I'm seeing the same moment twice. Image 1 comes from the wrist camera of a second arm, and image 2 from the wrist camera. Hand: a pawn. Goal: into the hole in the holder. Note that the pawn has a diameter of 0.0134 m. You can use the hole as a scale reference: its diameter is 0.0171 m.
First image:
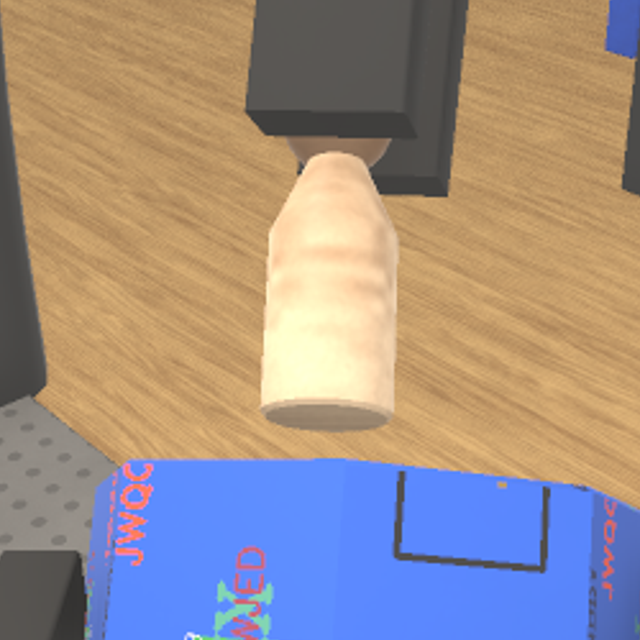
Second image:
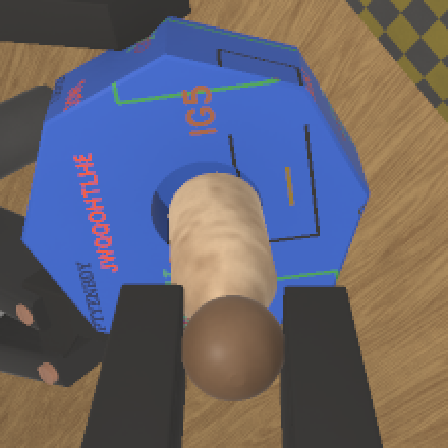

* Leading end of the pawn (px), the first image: [326, 418]
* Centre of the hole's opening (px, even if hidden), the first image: [362, 500]
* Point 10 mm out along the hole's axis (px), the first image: [369, 399]
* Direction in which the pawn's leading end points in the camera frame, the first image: [-0.03, 0.97, -0.24]
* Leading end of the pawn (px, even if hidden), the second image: [215, 213]
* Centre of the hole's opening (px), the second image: [206, 210]
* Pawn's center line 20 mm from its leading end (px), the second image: [225, 288]
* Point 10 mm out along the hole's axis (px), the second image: [207, 246]
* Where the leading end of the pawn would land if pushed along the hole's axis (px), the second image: [214, 184]
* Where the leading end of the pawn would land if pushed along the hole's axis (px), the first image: [320, 499]

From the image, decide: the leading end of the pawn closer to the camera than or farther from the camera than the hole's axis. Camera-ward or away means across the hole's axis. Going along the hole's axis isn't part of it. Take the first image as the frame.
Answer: Farther

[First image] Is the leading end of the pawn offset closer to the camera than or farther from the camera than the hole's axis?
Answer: Farther

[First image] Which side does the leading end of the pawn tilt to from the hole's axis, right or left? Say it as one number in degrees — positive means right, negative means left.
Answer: 2

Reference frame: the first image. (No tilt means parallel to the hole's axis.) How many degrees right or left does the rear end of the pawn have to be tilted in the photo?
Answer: 2° right.

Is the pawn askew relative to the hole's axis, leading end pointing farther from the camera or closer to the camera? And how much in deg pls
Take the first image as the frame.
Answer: 3° closer

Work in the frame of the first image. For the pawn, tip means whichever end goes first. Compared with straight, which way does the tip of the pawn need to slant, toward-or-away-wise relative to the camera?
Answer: Away from the camera

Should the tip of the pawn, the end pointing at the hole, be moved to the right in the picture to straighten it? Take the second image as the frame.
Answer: Yes

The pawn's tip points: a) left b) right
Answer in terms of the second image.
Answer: a
